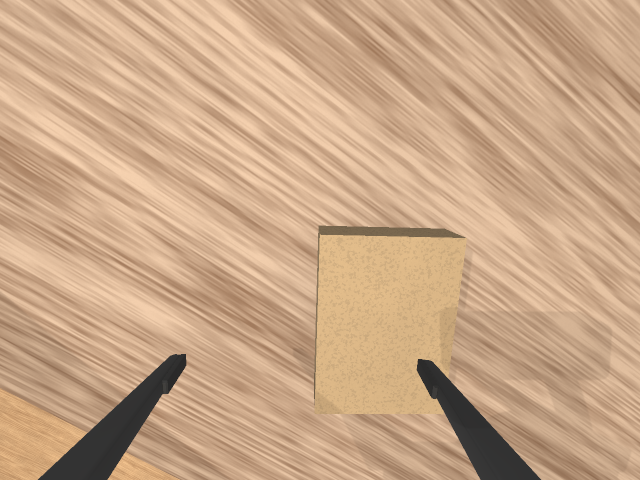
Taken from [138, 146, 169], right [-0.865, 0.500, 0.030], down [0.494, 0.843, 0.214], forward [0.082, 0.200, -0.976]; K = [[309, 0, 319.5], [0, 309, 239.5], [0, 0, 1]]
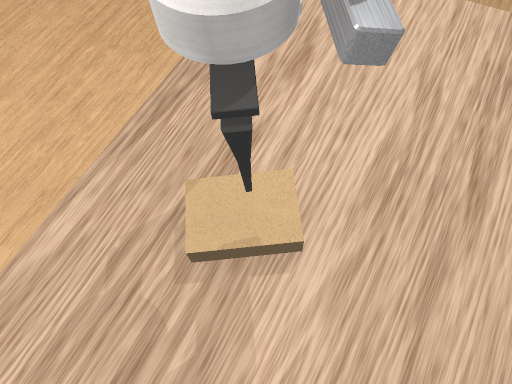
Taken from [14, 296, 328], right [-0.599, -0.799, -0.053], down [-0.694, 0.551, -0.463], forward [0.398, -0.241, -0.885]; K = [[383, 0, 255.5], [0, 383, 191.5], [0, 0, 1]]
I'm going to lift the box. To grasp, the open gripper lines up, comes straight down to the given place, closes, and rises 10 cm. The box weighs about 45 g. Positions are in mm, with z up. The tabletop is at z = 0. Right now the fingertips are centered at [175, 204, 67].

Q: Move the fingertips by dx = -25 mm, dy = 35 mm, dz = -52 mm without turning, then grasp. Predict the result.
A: It's held firmly, and lifts cleanly.

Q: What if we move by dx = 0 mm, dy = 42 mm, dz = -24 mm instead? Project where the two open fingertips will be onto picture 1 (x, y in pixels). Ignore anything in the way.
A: [259, 398] and [438, 401]

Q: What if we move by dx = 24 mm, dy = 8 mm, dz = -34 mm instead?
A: [182, 352] and [358, 356]

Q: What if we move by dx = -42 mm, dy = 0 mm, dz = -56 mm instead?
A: [294, 259] and [451, 265]
